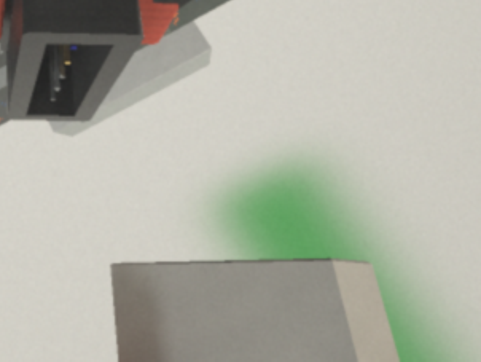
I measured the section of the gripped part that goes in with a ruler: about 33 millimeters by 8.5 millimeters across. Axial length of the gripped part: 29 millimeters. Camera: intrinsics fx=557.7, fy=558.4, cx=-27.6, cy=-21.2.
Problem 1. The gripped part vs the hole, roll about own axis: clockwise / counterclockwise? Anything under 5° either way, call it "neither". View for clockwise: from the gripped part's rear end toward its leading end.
clockwise

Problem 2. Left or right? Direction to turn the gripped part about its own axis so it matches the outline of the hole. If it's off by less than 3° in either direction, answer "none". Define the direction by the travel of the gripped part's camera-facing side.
left

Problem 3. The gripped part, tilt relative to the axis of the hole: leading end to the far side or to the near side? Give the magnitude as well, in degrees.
near side, 1°

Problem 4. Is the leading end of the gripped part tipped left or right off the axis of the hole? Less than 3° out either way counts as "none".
none

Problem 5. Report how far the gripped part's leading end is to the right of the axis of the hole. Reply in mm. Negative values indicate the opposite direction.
20

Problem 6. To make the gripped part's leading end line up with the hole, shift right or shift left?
left

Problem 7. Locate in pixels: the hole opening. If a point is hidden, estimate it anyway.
[62, 85]

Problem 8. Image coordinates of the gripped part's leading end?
[222, 262]

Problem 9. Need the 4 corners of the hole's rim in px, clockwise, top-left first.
[46, 43], [114, 44], [74, 116], [25, 115]

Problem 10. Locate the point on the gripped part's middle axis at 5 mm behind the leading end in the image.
[230, 305]

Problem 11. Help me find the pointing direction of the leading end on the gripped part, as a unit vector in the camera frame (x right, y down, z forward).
[0.03, -0.87, 0.48]

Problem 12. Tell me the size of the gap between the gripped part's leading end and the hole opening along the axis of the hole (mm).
25 mm

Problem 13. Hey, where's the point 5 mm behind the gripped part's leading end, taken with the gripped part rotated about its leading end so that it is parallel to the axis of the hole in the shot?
[230, 305]

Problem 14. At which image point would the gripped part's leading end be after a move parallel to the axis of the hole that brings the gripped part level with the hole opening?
[190, 83]
